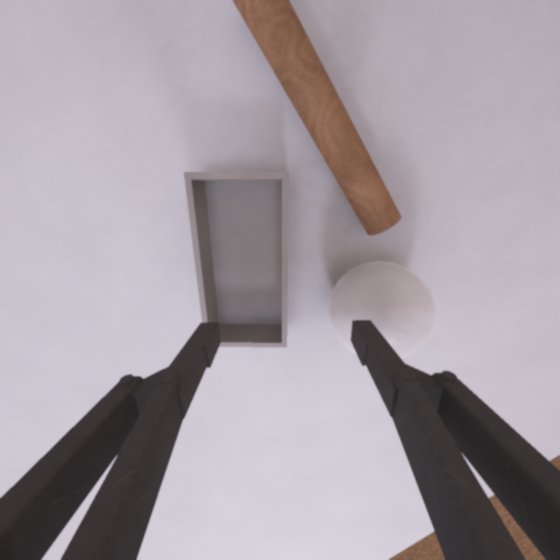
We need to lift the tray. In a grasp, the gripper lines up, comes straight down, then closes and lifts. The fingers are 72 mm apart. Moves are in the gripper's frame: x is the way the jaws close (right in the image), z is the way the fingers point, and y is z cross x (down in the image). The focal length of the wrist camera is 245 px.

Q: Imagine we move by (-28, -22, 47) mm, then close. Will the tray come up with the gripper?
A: Yes.

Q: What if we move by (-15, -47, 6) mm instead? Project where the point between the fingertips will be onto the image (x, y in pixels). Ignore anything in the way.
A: (253, 244)

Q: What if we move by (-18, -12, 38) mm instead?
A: (257, 287)
